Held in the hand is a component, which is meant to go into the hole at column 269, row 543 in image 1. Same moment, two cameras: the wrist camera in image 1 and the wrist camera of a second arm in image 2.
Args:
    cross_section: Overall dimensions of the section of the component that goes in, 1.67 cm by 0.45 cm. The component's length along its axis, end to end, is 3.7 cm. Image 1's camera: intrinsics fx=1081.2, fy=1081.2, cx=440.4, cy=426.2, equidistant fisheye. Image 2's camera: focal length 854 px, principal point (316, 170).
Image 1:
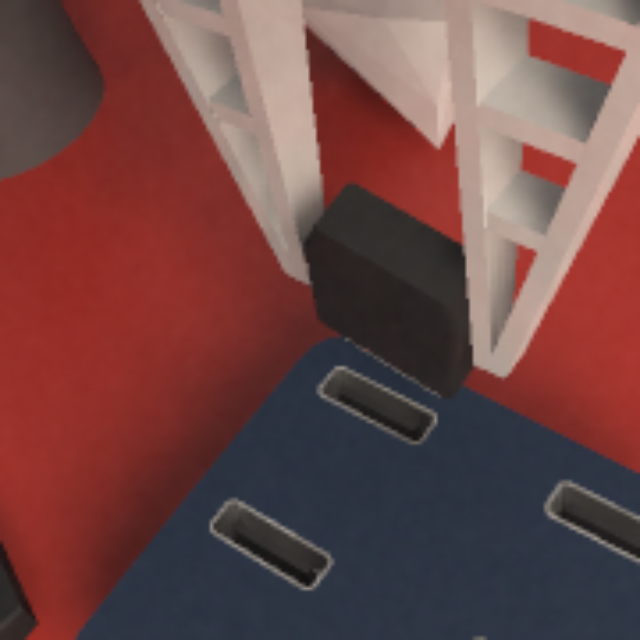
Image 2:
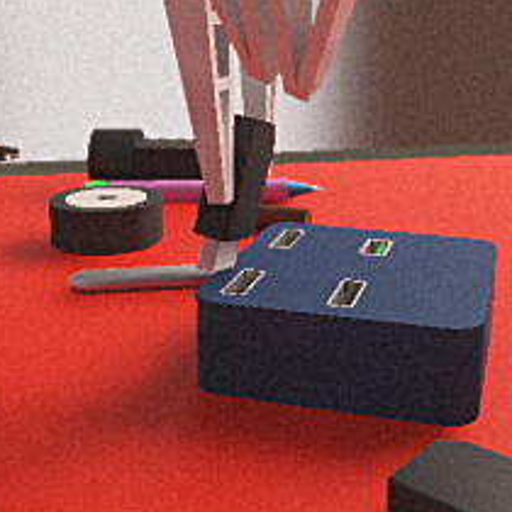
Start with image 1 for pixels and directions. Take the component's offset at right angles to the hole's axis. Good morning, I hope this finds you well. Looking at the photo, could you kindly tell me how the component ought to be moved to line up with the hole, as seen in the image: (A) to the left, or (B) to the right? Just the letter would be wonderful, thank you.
A

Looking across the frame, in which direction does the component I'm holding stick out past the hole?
To the right.

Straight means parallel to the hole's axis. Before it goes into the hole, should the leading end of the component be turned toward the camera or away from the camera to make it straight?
toward

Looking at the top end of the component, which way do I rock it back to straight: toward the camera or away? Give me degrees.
Away from the camera, 16.6°

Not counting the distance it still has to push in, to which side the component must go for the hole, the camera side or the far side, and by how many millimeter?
To the camera side, 21.8 mm.

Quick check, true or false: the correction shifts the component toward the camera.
True

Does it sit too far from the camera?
Yes.
